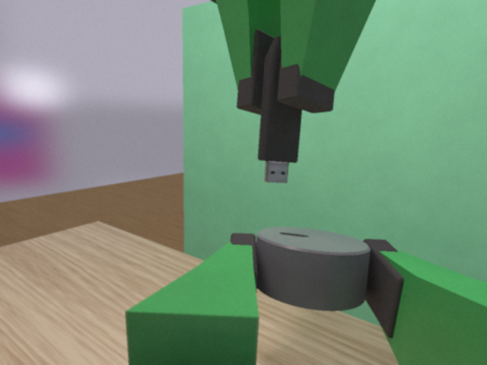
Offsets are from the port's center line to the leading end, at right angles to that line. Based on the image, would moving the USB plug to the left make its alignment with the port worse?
Yes
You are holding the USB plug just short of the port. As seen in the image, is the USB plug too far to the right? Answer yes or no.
No
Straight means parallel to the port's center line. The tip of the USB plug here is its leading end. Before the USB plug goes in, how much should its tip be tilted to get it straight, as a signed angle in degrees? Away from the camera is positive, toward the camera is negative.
-4°
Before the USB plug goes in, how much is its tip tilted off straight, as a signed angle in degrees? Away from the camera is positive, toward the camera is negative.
+4°
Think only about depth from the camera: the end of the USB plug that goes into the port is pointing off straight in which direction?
Away from the camera
